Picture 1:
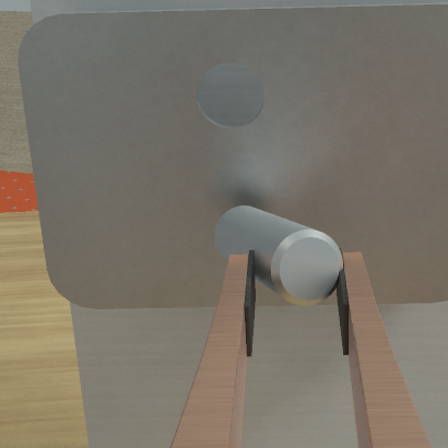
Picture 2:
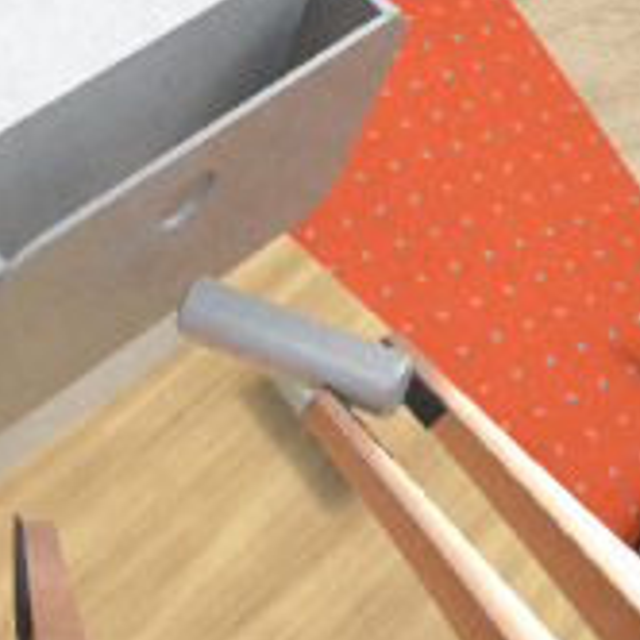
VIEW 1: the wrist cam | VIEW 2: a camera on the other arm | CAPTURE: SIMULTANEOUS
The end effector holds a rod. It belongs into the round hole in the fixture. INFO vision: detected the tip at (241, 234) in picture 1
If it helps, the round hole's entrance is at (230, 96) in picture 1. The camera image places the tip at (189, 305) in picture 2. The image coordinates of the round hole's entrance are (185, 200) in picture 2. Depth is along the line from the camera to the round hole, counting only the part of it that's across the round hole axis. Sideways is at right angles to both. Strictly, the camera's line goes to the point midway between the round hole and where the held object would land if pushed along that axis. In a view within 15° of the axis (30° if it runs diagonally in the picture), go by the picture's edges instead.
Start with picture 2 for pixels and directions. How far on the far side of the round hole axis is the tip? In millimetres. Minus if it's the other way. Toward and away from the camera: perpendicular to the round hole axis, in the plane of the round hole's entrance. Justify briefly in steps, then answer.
Picture 2: tip at (189, 305), round hole at (185, 200)
Picture 1: tip at (241, 234), round hole at (230, 96)
Let g be the gap along the axis, d the offset away from picture 2's camera, and s the offset to the right in picture 2
s ≈ -12.1 mm
In picture 2 it looks 14.2 mm out along the axis: 0.95 g + 0.3 d + 0.01 s = 14.2
In picture 1 it looks 8.8 mm across the axis (right is positive): 0.7 d + 0.72 s = 8.8
Solving: g = 7.2 mm, d = 25.0 mm
So: 25.0
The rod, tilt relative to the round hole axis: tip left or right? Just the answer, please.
Left
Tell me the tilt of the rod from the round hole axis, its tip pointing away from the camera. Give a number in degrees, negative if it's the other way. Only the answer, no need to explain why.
7
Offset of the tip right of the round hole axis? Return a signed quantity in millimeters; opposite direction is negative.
-12.1
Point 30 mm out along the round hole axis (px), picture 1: (218, 146)
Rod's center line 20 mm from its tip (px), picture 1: (269, 248)
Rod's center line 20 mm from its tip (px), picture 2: (287, 344)
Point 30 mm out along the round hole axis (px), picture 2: (308, 330)
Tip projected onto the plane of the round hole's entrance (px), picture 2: (163, 278)
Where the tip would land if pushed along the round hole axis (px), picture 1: (243, 219)
